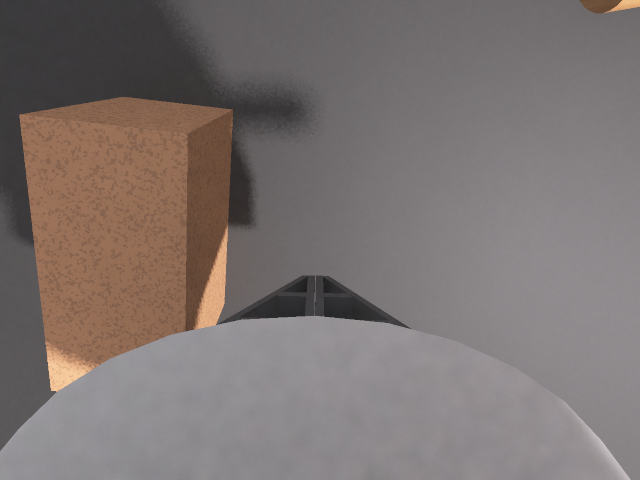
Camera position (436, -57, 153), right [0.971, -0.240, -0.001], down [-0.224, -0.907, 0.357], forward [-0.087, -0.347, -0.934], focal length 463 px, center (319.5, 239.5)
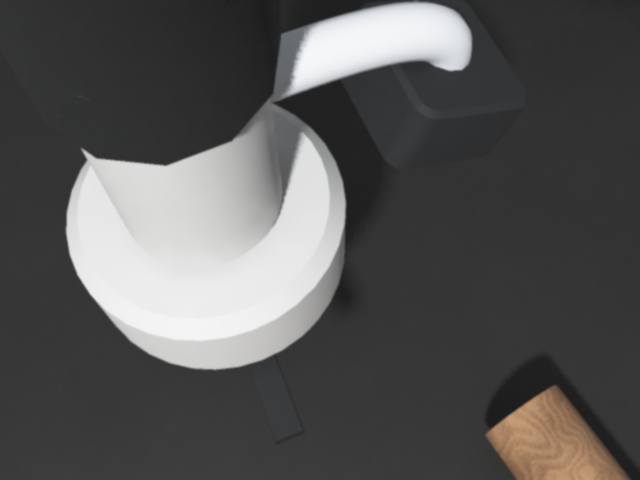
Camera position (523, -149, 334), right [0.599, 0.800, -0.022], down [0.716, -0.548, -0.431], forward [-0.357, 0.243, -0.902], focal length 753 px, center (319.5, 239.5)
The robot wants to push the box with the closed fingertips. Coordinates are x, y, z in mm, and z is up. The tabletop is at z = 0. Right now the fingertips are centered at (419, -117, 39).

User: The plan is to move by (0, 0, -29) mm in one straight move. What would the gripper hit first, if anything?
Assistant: Nothing
